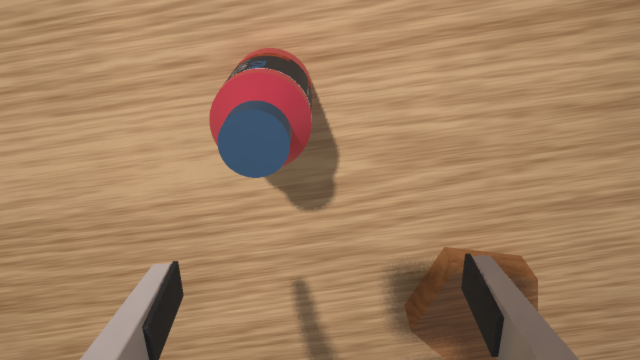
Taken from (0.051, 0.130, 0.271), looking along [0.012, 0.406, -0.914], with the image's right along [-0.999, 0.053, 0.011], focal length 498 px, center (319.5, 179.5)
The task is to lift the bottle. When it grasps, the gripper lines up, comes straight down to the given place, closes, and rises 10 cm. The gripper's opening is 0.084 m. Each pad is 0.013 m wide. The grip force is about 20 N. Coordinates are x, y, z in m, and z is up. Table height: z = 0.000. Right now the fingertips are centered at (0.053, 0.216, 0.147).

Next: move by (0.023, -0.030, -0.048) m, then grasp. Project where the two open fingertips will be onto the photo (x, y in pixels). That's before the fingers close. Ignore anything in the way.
(135, 134) and (367, 128)

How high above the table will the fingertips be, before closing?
0.099 m

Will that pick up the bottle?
No
